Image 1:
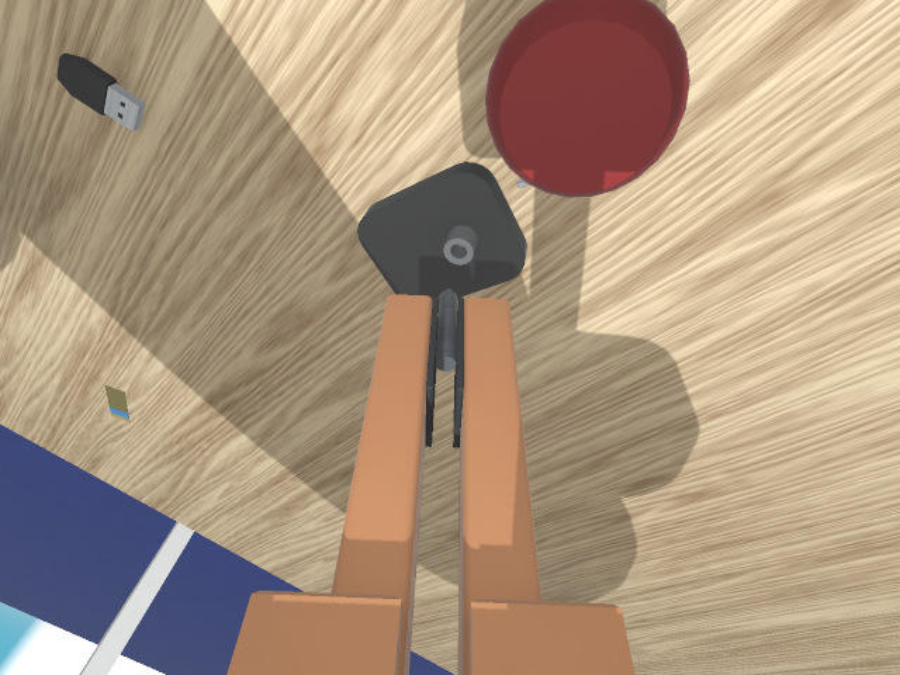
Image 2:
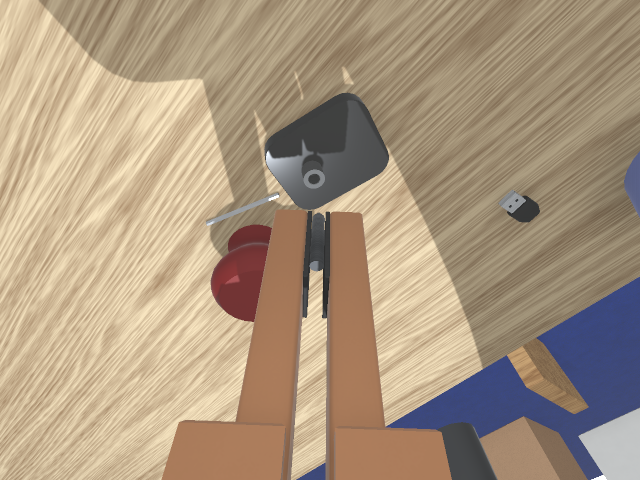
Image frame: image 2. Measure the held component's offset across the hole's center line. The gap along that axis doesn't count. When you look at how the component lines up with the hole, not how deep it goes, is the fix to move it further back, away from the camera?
No

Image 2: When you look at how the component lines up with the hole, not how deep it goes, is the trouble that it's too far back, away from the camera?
Yes

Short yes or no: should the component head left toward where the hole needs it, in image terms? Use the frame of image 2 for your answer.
No

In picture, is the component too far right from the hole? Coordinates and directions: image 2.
No

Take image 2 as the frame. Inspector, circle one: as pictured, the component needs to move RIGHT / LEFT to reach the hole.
Right

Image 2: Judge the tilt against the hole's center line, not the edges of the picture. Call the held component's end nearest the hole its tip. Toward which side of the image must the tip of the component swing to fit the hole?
Left

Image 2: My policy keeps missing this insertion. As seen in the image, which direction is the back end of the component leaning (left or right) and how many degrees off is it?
Left, 10 degrees

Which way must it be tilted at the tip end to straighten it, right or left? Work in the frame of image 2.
left
